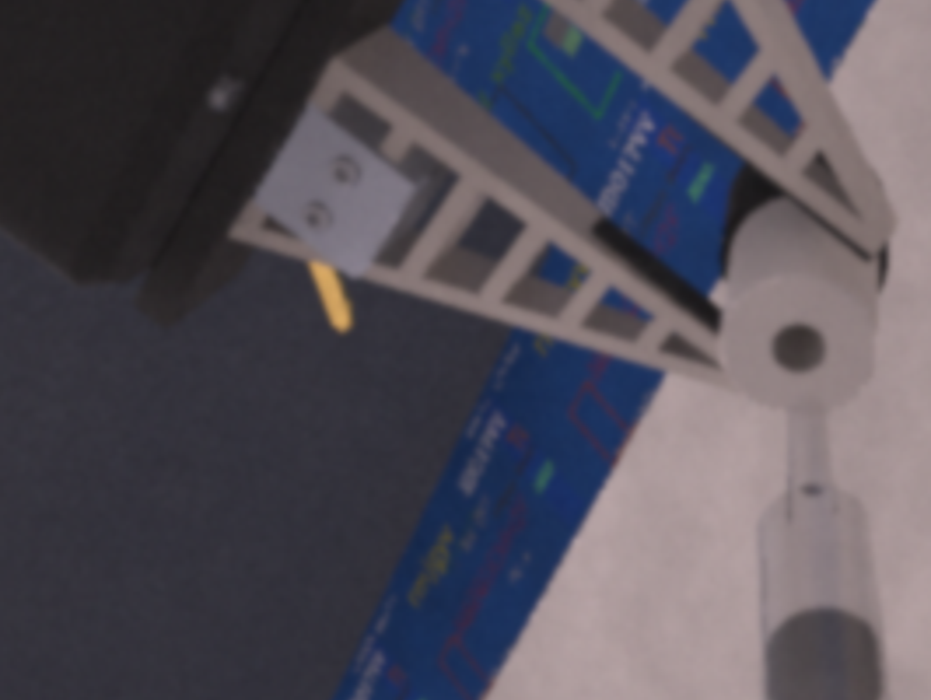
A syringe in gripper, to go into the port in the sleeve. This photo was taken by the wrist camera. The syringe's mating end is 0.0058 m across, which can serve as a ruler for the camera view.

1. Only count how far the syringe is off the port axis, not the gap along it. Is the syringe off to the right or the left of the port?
It's off to the right.
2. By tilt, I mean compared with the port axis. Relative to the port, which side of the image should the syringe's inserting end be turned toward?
Right
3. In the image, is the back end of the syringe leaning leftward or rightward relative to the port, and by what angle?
Rightward, 4°
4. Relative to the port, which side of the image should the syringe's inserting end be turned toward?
Right
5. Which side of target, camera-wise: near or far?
Far.
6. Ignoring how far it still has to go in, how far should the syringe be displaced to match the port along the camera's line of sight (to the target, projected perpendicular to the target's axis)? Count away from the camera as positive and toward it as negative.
-2 mm
